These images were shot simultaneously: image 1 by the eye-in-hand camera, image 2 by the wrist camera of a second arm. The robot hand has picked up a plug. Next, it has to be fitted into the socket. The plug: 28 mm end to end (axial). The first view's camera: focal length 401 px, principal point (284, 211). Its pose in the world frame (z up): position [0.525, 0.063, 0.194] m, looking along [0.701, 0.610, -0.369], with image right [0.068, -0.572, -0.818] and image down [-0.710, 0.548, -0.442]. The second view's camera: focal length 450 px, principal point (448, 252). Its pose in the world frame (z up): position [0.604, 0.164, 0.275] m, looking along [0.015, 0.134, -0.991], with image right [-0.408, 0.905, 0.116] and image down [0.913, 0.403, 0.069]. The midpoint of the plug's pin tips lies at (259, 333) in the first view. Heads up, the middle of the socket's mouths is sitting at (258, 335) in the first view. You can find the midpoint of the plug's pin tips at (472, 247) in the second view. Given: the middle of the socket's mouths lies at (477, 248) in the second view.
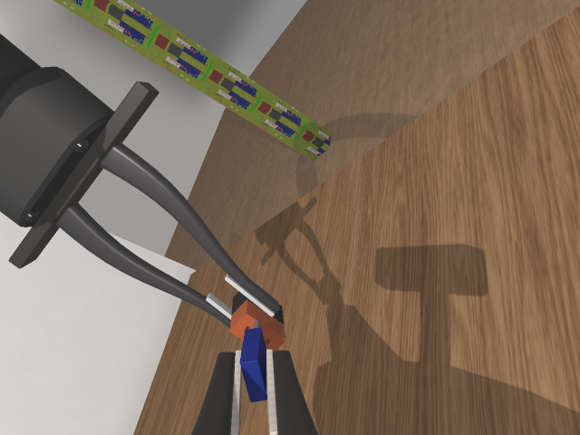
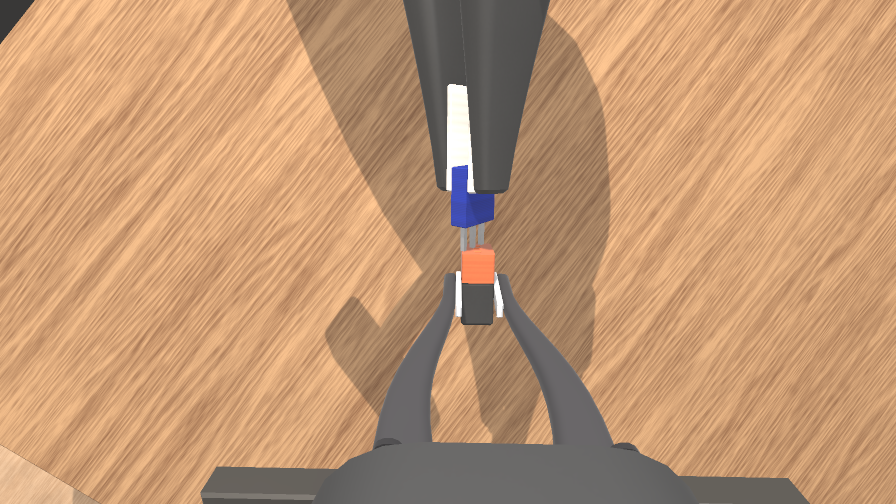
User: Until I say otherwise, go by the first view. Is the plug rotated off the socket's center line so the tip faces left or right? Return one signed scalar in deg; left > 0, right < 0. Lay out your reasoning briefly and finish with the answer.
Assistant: Tip at (259, 333)
20 mm back along its center line: (255, 366)
If it were straight, that would be at (260, 369)
The difference has a component of 4.4 px left
At about 2.87 px/mm, that's 4.4 / 2.87 = 1.5 mm
Its back end leans asin(1.5 / 20) = 4° that way, so its tip points right
So: -4
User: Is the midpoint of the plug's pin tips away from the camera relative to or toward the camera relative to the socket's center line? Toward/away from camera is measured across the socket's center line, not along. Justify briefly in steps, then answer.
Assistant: The first view: tip at (259, 333), socket at (258, 335)
The second view: tip at (472, 247), socket at (477, 248)
Let g be the gap along the axis, d the offset away from the first view's camera, and s the offset to the right in the first view
s ≈ 0.4 mm
In the first view it looks -1.0 mm out along the axis: 0.62 g + 0.79 d = -1.0
In the second view it looks 0.5 mm out along the axis: 0.98 g + 0.13 d + 0.13 s = 0.5
Solving: g = 0.7 mm, d = -1.8 mm
So: toward
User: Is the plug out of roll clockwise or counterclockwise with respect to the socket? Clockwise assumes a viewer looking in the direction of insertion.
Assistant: clockwise
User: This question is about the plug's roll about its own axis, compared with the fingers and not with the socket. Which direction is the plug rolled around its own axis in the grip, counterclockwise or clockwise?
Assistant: counterclockwise
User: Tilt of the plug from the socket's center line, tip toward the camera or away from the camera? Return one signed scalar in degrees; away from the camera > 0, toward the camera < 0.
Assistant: 4
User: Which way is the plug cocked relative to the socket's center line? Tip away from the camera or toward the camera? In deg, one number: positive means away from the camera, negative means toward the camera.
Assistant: 4
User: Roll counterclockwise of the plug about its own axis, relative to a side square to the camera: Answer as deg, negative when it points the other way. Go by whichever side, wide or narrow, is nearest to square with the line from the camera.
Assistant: 18
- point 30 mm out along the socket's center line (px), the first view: (259, 394)
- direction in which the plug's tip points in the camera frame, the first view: [0.00, -0.30, 0.95]
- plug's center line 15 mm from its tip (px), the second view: (473, 204)
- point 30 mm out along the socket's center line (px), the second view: (479, 160)
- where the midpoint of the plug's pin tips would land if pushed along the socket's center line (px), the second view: (472, 249)
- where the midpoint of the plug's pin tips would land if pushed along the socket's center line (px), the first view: (259, 332)
